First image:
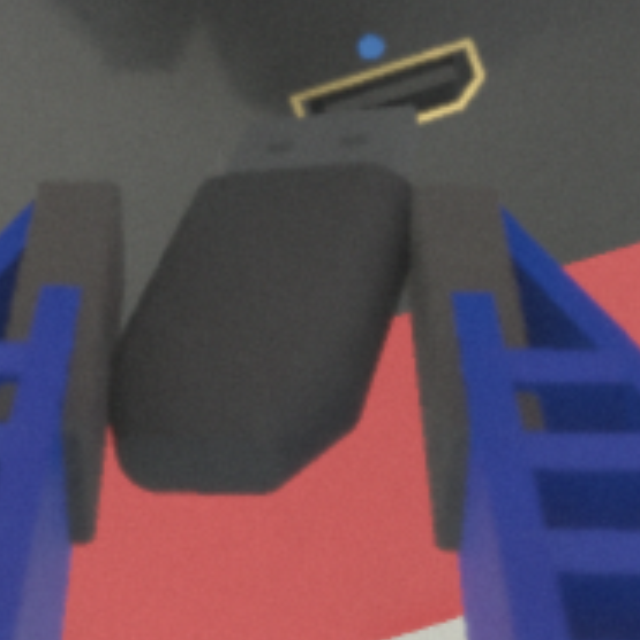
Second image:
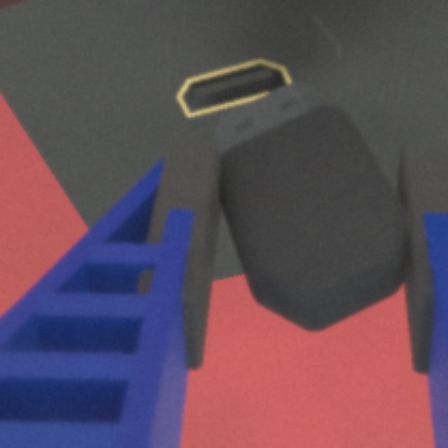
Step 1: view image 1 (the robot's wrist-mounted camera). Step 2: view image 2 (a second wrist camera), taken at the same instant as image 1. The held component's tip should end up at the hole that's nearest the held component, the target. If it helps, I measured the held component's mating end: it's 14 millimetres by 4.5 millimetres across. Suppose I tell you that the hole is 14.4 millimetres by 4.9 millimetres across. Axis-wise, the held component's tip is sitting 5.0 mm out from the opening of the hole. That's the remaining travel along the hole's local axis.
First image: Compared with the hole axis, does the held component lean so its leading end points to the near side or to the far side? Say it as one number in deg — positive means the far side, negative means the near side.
-3

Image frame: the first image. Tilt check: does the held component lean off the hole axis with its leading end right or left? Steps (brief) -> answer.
Leading end at (339,134)
30 mm back along its center line: (219,414)
If it were straight, that would be at (371,395)
The difference has a component of 156.4 px left
At about 15.78 px/mm, that's 156.4 / 15.78 = 9.9 mm
Its rear end leans asin(9.9 / 30) = 19° that way, so its leading end points right
Final answer: Right

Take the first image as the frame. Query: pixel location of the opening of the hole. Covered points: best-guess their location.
(391,97)

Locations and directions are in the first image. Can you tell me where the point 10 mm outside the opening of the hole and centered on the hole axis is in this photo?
(403,165)

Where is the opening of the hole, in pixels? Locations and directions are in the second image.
(232,86)

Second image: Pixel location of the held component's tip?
(263,109)

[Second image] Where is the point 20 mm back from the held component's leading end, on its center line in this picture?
(308,206)

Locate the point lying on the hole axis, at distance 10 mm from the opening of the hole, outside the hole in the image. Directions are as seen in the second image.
(224,136)

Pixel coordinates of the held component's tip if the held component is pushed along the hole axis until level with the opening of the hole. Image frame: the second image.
(266,85)

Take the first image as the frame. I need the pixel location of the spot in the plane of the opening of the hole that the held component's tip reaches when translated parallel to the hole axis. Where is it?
(335,101)
